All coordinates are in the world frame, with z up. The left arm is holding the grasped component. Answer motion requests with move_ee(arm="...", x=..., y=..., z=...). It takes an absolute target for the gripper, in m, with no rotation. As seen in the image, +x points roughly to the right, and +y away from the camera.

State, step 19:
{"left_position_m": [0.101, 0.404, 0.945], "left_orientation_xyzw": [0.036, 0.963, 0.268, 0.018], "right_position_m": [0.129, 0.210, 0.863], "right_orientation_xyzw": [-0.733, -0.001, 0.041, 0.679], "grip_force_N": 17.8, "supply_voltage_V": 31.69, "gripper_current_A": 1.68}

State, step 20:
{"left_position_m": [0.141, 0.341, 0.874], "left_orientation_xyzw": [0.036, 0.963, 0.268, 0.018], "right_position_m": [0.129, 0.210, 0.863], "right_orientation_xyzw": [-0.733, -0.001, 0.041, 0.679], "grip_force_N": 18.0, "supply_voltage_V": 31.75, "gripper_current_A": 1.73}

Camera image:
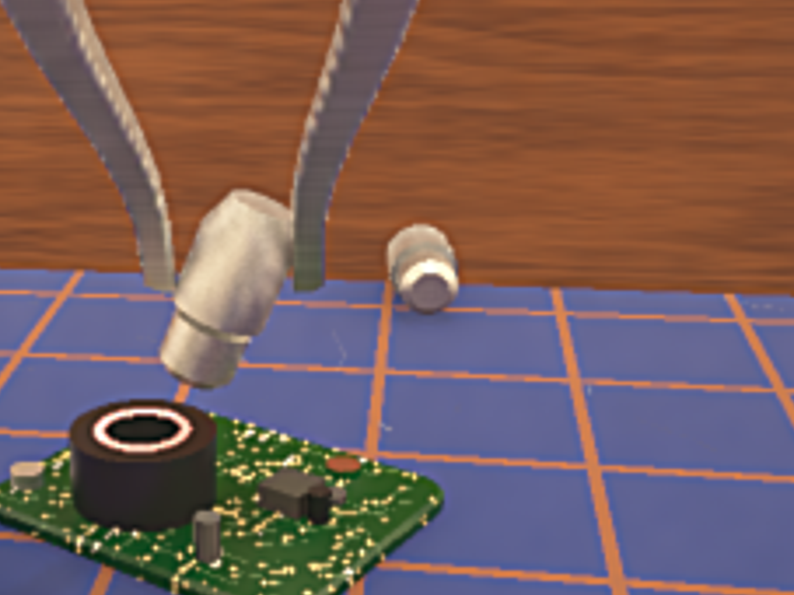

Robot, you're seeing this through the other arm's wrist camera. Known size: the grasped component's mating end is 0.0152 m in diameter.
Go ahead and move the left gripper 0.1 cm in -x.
move_ee(arm="left", x=0.140, y=0.341, z=0.874)
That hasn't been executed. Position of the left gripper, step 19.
[0.101, 0.404, 0.945]
